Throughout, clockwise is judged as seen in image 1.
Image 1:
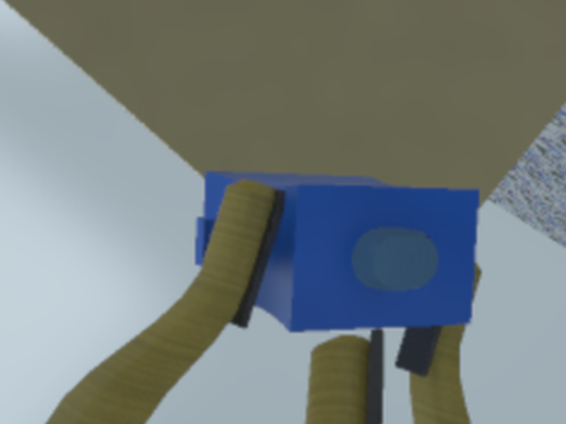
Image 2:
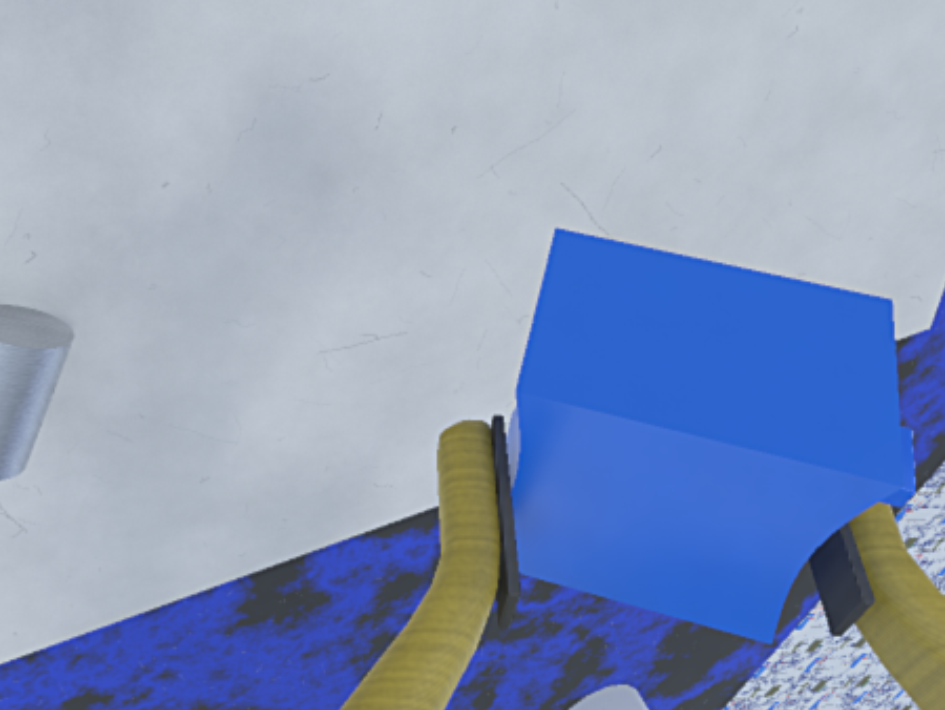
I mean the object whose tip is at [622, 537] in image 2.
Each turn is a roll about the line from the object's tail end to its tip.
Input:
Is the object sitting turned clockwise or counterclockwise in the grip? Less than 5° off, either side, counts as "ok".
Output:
counterclockwise
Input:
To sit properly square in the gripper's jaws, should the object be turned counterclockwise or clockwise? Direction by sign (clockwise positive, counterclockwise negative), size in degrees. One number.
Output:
+16.0
